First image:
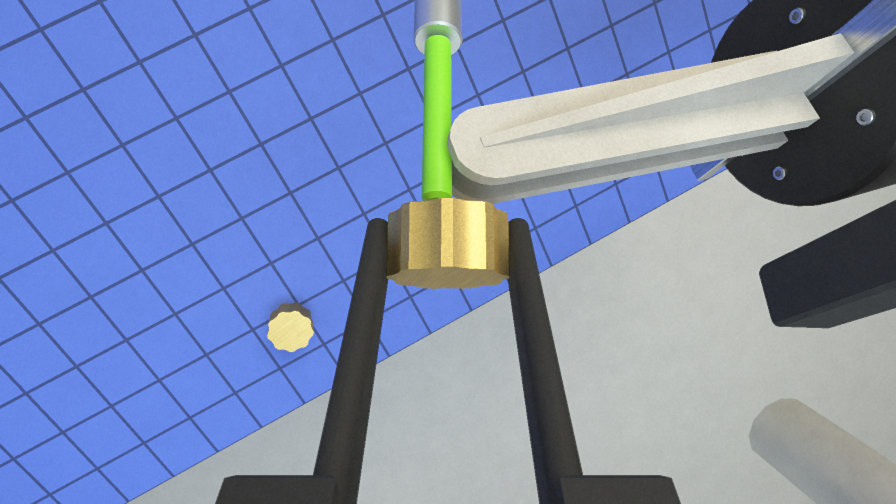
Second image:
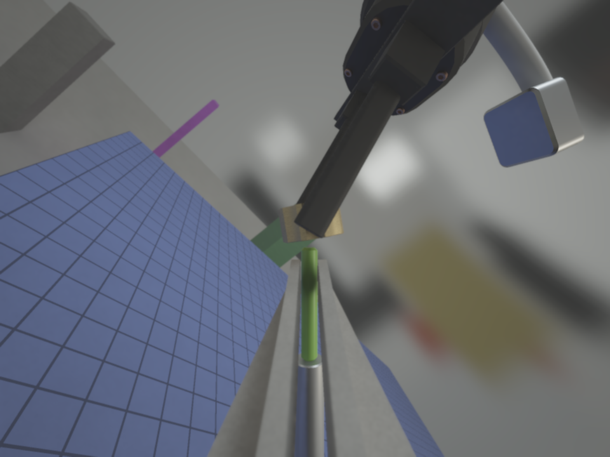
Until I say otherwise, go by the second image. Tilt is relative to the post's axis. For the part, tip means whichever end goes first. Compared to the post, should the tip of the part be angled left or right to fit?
Left.
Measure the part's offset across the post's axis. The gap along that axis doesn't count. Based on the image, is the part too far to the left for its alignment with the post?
No
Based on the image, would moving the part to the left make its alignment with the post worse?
No
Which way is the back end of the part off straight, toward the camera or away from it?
Toward the camera, by 2°.
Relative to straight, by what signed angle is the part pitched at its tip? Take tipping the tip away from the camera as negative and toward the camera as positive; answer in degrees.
-2°
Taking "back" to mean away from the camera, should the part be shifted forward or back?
back
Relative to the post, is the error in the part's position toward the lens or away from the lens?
Toward the lens
